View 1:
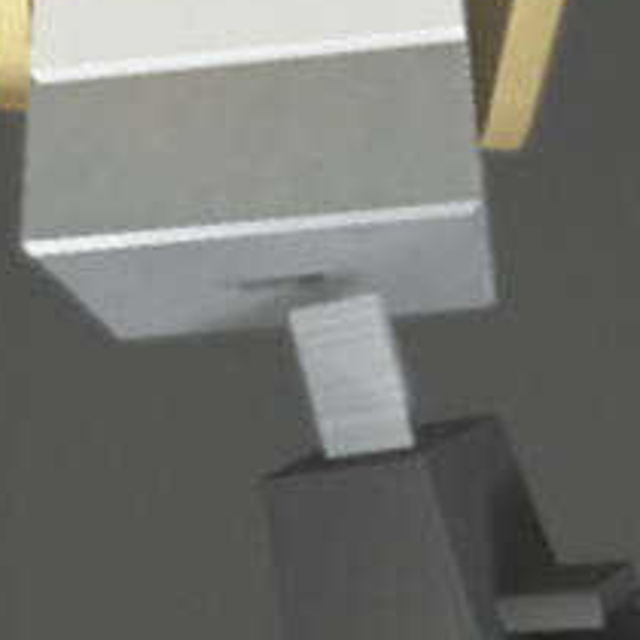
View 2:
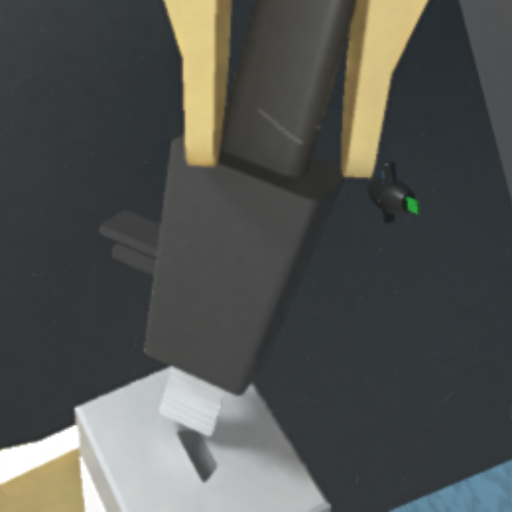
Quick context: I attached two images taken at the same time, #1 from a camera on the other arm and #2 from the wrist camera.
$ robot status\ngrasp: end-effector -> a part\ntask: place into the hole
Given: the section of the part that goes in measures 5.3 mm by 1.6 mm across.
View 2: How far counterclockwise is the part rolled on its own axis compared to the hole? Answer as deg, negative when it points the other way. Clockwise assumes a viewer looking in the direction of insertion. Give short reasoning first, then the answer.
Across its tip, its midline runs from (163, 409) to (213, 432)
Matched to the hole, that would run from (175, 402) to (201, 439)
So it's rolled about 37° counterclockwise
Answer: +37
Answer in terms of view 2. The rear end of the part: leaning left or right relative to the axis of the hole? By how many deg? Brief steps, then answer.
Tip at (188, 420)
30 mm back along its center line: (273, 118)
If it were straight, that would be at (188, 174)
The difference has a component of 89.1 px right
At about 12.77 px/mm, that's 89.1 / 12.77 = 7.0 mm
Its rear end leans asin(7.0 / 30) = 13° that way, so its tip points left
Answer: 13° right
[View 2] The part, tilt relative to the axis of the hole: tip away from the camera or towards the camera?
Towards
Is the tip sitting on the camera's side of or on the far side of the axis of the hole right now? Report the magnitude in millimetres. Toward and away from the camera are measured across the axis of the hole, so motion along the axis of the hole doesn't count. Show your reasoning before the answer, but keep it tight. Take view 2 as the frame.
View 2: tip at (188, 420), hole at (198, 452)
View 1: tip at (338, 299), hole at (278, 282)
Let g be the gap along the axis, d the offset away from view 2's camera, and s the offset to the right in view 2
s ≈ -0.9 mm
In view 2 it looks 2.7 mm out along the axis: 0.54 g + 0.84 d + 0.01 s = 2.7
In view 1 it looks 0.9 mm out along the axis: 0.96 g + 0.08 d + 0.26 s = 0.9
Solving: g = 1.0 mm, d = 2.6 mm
Answer: 2.6 mm to the far side
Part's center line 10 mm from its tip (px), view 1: (398, 519)
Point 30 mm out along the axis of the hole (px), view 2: (200, 208)
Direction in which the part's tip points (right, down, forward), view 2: [-0.27, 0.93, 0.24]
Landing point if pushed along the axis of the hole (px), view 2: (188, 427)
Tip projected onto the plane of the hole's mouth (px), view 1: (337, 279)
